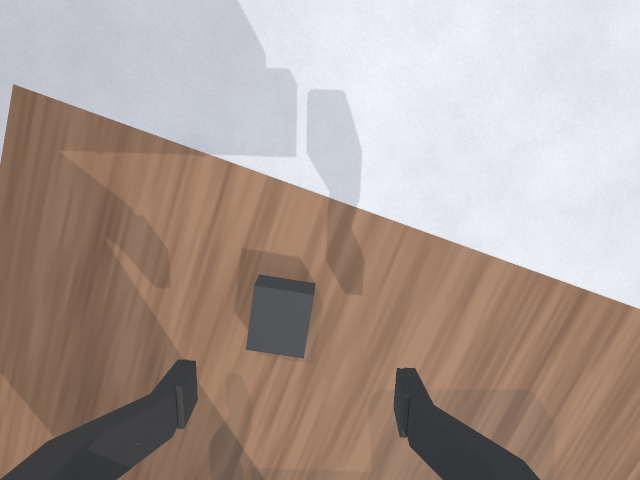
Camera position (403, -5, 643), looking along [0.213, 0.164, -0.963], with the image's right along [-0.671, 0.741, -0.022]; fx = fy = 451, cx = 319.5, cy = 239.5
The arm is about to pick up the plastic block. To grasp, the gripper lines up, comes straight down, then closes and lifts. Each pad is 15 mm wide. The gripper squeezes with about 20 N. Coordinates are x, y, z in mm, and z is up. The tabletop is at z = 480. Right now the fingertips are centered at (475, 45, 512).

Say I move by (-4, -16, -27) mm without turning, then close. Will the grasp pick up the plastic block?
Yes.
